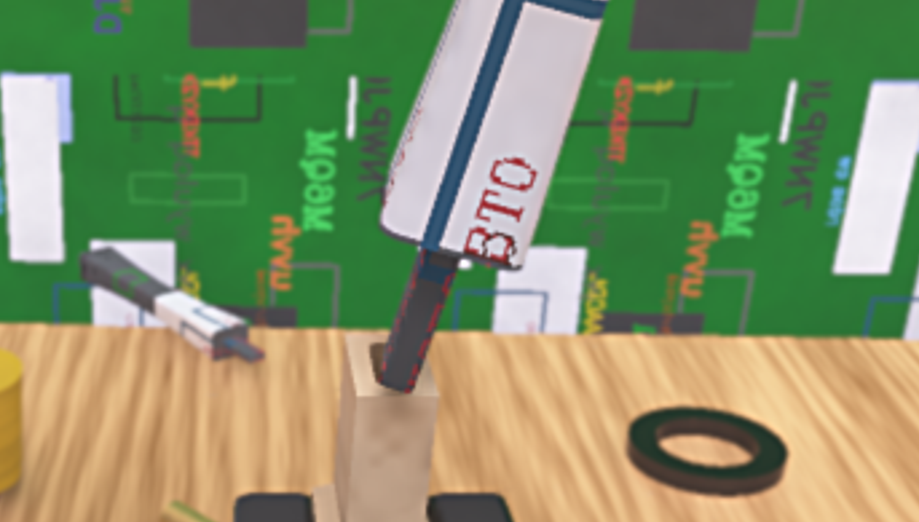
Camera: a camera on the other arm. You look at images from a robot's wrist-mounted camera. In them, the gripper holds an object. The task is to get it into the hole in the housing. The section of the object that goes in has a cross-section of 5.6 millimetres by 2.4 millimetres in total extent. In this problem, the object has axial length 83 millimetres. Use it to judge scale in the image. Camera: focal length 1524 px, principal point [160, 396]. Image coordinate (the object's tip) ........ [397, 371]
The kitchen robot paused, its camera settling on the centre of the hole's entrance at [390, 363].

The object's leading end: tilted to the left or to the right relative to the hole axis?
Left

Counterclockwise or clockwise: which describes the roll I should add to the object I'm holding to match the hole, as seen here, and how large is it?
Counterclockwise, 11°.

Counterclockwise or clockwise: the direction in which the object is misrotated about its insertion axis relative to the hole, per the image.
clockwise

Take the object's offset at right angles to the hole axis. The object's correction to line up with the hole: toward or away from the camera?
Away

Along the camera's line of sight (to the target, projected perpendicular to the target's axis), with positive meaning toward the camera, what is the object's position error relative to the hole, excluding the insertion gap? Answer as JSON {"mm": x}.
{"mm": 2.8}

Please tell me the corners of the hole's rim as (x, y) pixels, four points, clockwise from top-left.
[366, 343], [403, 343], [414, 384], [375, 384]

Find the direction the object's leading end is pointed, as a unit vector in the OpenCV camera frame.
[-0.21, 0.82, 0.53]

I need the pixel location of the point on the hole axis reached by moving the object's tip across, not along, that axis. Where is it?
[391, 350]

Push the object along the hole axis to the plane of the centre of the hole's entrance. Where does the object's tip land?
[396, 384]

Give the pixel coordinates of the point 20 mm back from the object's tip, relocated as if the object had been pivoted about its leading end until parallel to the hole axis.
[424, 97]
